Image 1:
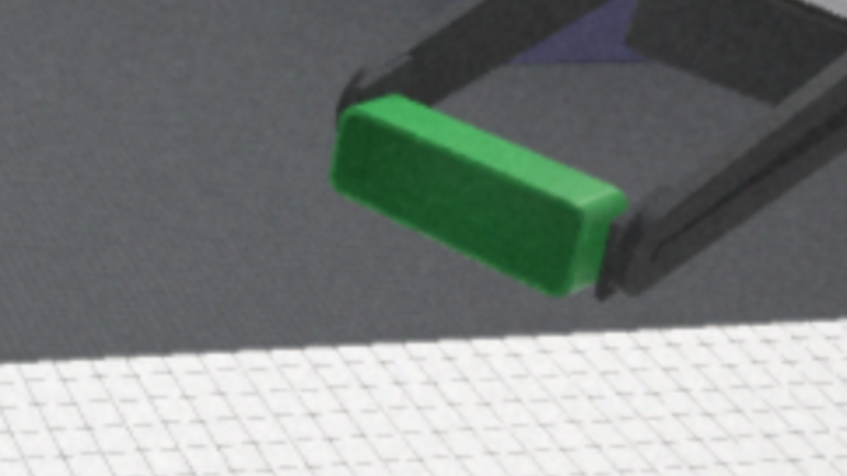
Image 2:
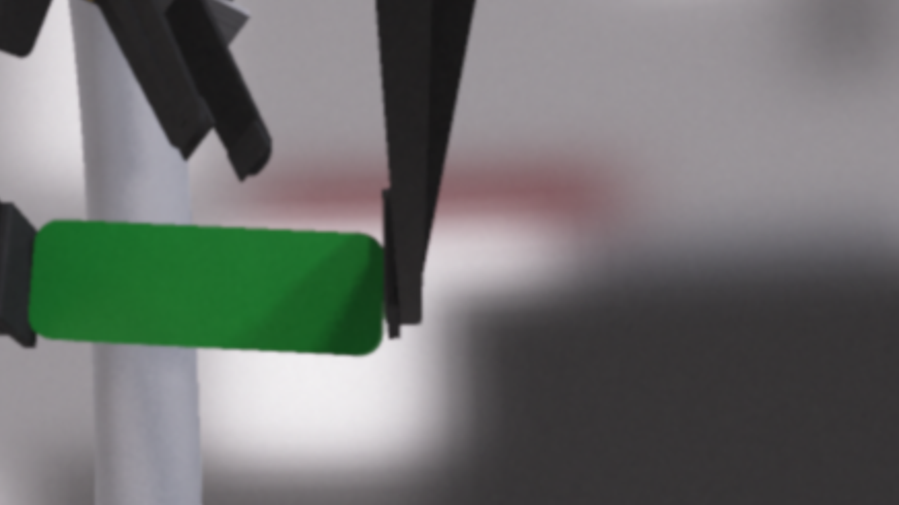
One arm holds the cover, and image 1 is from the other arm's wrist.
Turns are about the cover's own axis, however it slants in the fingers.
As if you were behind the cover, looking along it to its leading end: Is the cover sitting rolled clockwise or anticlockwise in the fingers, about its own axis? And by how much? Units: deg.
Clockwise, 5°

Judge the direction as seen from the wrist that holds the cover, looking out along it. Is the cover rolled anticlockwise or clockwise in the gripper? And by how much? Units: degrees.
Clockwise, 5°

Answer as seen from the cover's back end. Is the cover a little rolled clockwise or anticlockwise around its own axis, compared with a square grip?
Clockwise
